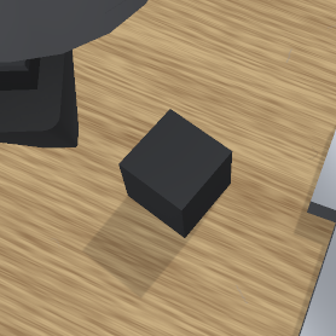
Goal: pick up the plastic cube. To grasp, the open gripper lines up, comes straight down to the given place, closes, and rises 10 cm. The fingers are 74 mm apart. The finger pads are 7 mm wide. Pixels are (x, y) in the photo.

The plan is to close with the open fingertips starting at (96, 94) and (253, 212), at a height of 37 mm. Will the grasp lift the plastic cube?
No.
